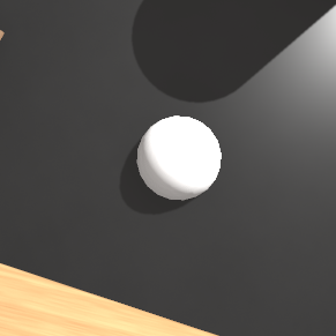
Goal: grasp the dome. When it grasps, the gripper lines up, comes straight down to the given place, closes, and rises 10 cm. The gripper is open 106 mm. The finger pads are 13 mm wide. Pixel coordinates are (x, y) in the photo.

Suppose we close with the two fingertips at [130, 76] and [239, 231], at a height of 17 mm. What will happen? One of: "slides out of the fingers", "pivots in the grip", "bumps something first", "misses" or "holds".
slides out of the fingers
